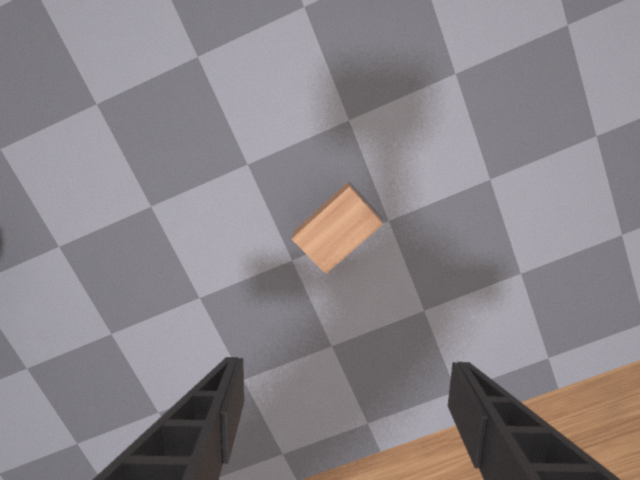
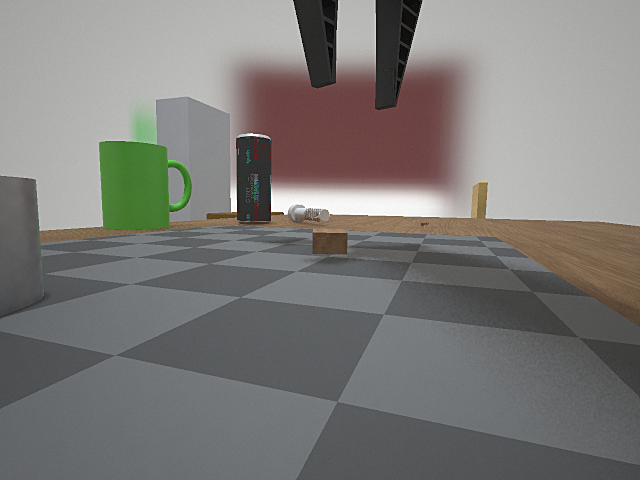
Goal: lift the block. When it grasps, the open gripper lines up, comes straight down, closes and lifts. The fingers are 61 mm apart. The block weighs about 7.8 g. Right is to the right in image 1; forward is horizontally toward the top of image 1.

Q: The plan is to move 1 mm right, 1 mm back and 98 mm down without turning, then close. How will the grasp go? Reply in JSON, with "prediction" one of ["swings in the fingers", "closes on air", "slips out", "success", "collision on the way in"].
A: {"prediction": "slips out"}

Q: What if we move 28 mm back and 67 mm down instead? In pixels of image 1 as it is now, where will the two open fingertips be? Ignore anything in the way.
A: [270, 351] and [404, 354]

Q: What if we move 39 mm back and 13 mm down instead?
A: [255, 458] and [430, 461]
